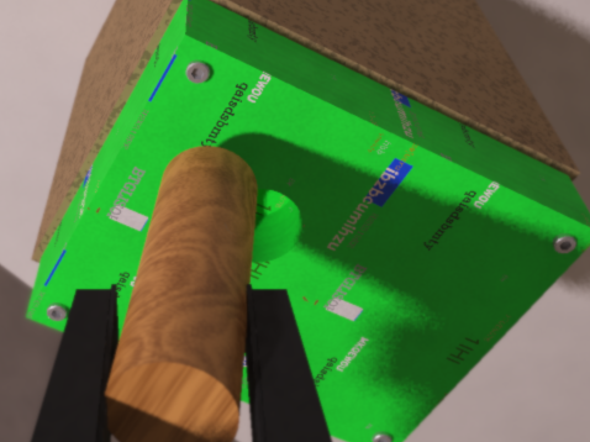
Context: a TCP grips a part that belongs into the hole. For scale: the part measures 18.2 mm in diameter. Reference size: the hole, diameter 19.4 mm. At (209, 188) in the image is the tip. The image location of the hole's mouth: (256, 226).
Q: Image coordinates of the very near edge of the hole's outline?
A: (256, 188)
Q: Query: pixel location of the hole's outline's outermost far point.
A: (257, 262)
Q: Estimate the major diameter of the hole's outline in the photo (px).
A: 92
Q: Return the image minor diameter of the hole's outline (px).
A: 73
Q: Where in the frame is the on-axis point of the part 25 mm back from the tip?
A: (195, 266)
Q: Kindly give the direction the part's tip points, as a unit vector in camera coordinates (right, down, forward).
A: [0.11, -0.45, 0.88]
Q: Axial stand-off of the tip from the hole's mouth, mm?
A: 12 mm
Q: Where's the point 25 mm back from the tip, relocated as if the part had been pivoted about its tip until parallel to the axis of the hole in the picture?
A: (208, 275)
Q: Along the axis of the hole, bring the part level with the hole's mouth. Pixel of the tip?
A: (209, 153)
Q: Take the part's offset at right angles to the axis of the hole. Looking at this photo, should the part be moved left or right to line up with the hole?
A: It should be moved right.
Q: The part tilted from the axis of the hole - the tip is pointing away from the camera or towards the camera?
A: Away
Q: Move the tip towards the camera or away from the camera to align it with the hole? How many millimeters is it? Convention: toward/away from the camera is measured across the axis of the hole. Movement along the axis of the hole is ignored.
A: 19 mm away
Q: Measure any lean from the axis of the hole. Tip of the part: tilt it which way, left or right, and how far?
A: 4° to the left
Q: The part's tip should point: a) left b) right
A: a
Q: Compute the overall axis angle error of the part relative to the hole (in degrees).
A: 6
